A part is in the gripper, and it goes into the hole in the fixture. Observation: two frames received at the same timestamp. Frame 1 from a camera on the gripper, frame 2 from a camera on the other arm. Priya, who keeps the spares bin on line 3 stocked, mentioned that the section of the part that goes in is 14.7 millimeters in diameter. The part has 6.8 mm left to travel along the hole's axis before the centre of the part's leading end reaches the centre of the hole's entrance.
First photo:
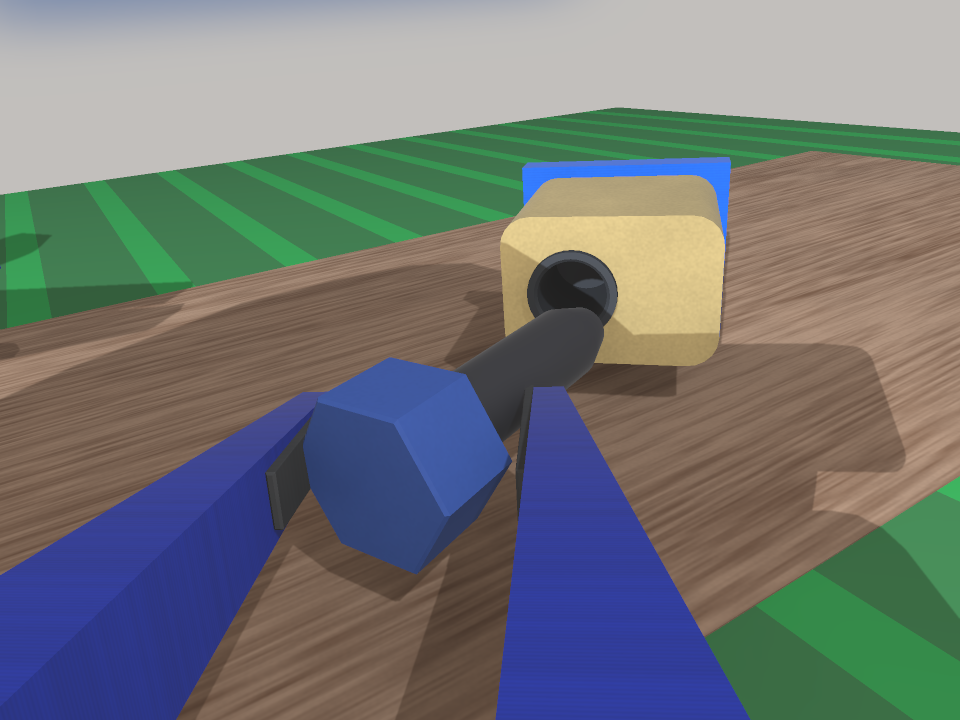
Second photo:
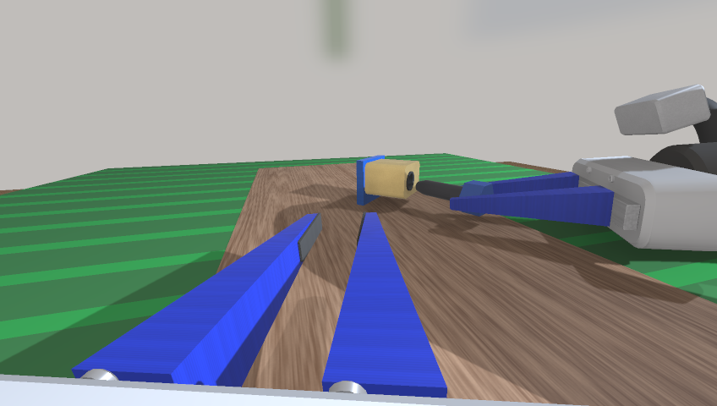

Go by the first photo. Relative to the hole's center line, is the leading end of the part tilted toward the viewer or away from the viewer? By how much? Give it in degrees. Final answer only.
toward, 6.7 degrees
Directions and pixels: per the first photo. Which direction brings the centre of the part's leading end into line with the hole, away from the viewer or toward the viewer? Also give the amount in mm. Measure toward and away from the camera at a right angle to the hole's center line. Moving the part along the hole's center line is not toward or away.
toward, 4 mm
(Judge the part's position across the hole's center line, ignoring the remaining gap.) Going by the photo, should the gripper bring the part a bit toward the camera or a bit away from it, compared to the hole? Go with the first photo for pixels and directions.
A bit toward the camera, 4 mm.
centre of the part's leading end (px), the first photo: (583, 329)
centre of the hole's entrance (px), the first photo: (571, 296)
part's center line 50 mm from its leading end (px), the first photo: (437, 435)
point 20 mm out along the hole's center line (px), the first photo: (557, 331)
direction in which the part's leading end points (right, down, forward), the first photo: [0.56, -0.36, 0.74]
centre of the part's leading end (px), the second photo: (418, 185)
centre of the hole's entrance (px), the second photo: (411, 181)
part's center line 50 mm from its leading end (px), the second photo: (466, 195)
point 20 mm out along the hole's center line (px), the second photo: (431, 183)
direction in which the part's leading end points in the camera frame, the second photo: [-0.64, -0.21, 0.74]
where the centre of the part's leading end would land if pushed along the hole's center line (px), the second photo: (411, 185)
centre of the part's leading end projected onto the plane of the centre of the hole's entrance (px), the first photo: (586, 317)
